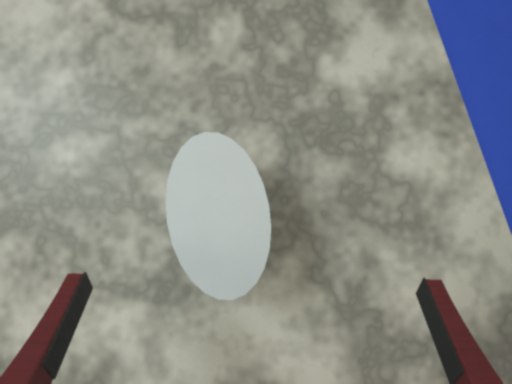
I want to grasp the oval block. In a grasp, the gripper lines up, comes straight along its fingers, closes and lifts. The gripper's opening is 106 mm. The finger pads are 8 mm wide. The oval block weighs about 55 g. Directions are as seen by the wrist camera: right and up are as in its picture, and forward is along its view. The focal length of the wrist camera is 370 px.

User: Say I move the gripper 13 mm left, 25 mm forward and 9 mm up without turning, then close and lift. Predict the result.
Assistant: It's held firmly, and lifts cleanly.

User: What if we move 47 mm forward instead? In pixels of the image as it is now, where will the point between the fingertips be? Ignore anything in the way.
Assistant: [254, 257]

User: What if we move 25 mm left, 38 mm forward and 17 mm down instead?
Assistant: [197, 300]

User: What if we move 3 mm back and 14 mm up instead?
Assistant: [254, 239]
